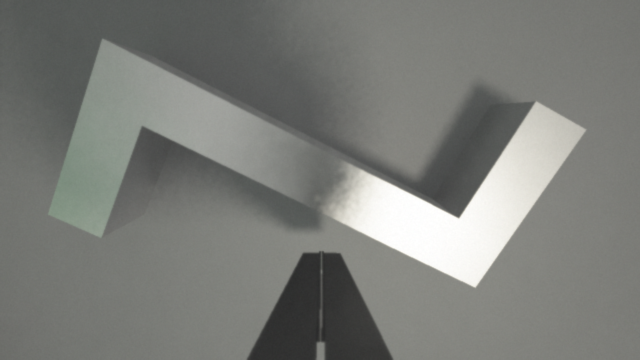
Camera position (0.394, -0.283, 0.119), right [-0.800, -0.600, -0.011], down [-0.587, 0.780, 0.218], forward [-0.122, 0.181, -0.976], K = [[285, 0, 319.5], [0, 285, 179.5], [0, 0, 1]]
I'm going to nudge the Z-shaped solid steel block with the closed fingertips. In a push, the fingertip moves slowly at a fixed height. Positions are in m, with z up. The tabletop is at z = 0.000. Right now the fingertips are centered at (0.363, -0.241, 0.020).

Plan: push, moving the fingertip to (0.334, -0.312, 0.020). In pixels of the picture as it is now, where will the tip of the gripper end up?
(512, 156)

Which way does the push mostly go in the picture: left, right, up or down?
right

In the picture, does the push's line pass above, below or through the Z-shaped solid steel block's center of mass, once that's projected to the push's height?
Below it

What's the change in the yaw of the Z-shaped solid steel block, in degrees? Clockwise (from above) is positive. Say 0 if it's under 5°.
-25

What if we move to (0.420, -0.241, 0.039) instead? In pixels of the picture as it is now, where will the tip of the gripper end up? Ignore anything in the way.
(164, 182)

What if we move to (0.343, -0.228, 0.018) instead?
(342, 306)
